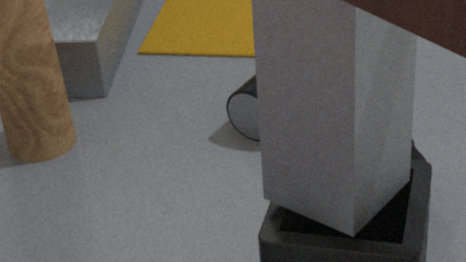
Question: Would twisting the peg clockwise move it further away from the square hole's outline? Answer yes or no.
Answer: Yes

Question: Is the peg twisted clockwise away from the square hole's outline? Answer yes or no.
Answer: Yes

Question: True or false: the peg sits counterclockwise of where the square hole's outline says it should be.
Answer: False.

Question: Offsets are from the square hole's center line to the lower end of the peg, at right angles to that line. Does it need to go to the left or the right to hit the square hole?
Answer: right

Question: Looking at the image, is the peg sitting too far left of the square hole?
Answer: Yes

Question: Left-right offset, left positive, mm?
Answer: 2.9 mm
